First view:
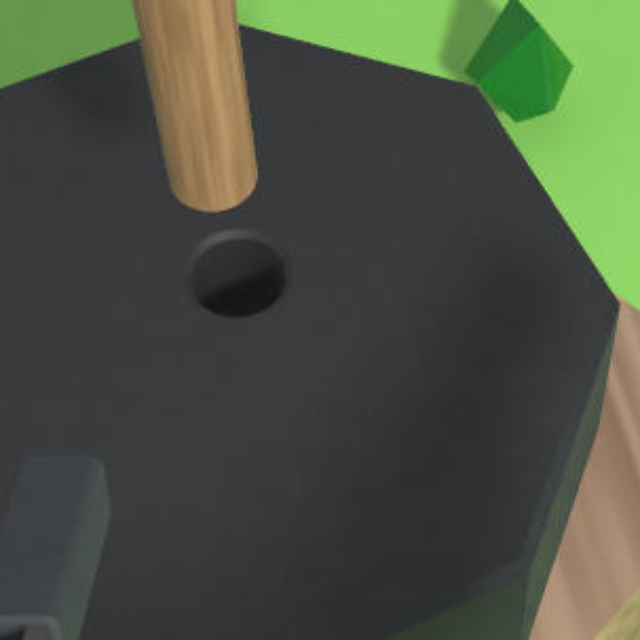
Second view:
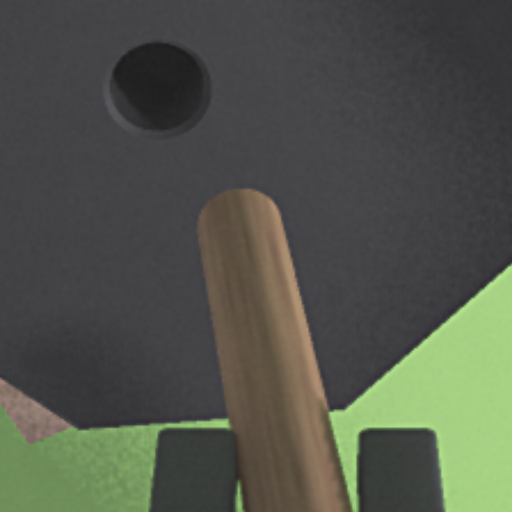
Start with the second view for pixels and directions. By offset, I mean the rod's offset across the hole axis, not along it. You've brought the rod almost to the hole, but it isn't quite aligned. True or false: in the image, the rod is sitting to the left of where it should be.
False
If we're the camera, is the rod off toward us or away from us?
away from us
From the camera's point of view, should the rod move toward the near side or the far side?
Toward the near side.
